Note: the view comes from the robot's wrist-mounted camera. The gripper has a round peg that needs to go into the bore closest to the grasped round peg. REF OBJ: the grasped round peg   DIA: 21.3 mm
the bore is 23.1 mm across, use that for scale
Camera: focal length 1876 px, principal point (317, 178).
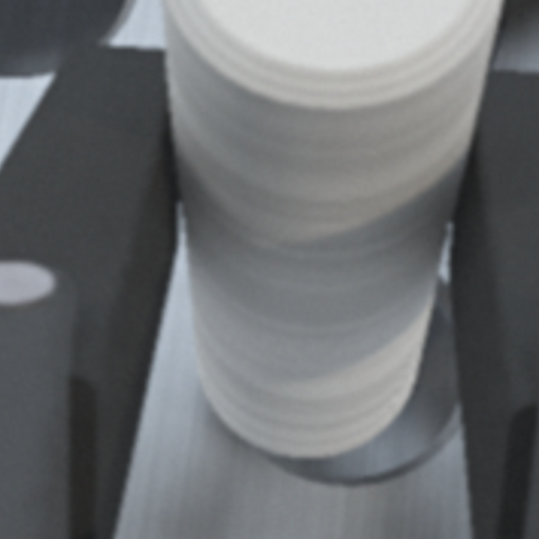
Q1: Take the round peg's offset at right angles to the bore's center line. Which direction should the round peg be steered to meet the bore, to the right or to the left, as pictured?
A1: It should be steered to the right.
